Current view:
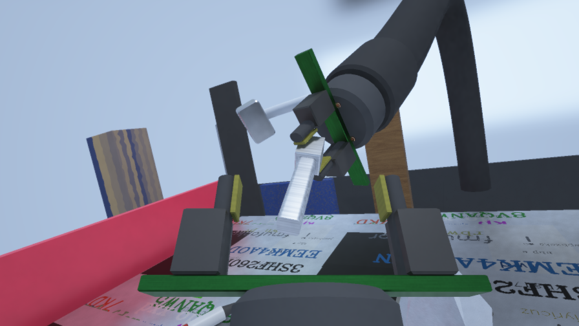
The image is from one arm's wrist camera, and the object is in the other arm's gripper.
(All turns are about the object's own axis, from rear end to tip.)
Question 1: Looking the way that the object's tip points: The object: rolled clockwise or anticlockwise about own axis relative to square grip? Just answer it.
anticlockwise
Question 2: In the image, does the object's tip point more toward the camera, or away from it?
toward
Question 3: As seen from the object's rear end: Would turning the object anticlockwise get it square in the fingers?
no
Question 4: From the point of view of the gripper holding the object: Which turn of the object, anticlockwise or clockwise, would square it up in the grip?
clockwise
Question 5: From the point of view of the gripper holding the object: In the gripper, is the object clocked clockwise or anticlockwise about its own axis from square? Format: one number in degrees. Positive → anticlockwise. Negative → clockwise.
29
